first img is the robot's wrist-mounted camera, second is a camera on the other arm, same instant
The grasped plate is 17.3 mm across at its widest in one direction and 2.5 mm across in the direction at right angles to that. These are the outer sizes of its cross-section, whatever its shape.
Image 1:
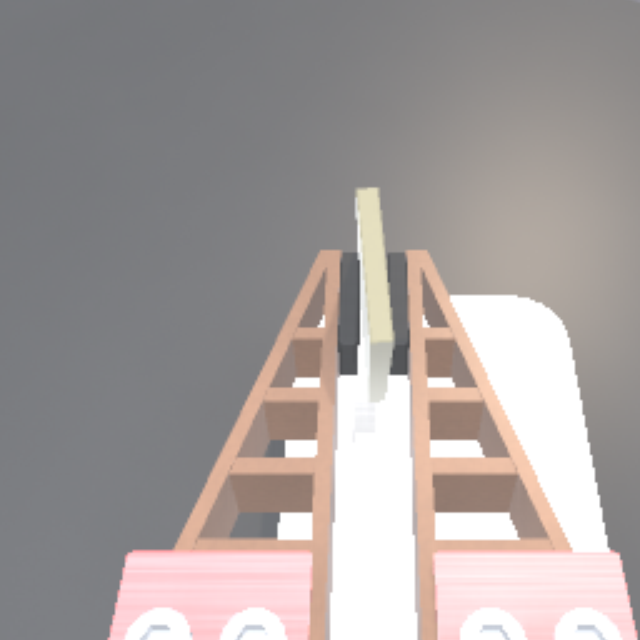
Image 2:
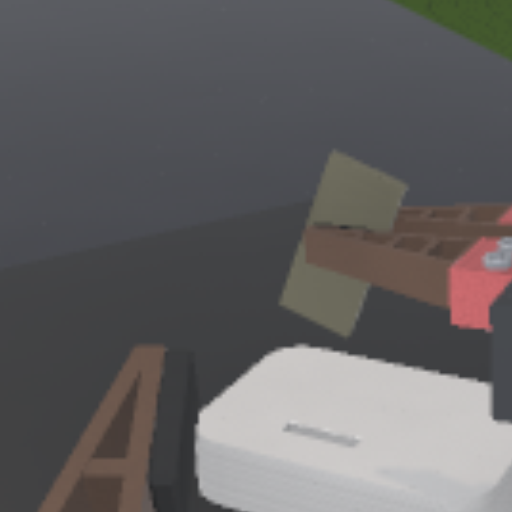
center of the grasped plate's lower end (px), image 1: (371, 344)
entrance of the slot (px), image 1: (363, 441)
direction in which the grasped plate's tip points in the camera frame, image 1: [-0.01, 0.39, 0.92]
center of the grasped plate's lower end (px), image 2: (315, 319)
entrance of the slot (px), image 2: (321, 434)
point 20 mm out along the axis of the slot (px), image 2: (319, 357)
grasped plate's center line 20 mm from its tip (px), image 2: (341, 245)
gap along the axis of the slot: 28.6 mm
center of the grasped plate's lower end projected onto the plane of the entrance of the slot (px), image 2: (318, 429)
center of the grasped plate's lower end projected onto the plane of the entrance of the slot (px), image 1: (372, 432)
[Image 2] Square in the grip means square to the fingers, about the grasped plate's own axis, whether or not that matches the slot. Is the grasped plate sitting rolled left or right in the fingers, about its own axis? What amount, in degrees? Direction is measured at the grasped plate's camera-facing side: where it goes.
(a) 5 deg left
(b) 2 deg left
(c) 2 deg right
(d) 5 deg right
d
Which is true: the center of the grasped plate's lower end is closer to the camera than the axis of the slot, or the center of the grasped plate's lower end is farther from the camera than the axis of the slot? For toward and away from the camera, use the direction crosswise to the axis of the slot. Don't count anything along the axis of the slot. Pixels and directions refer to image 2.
farther
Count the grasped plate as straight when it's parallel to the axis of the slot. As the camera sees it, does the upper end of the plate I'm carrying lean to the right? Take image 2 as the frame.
Yes
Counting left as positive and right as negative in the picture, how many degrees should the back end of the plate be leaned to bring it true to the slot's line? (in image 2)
18°
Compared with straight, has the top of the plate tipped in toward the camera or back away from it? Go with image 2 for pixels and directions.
It has tipped 9 degrees in toward the camera.
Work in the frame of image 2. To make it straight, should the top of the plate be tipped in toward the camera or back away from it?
It should be tipped 9 degrees back away from the camera.
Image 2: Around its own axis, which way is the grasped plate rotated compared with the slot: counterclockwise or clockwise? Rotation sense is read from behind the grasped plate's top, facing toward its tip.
counterclockwise
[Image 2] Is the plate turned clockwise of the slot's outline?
No.
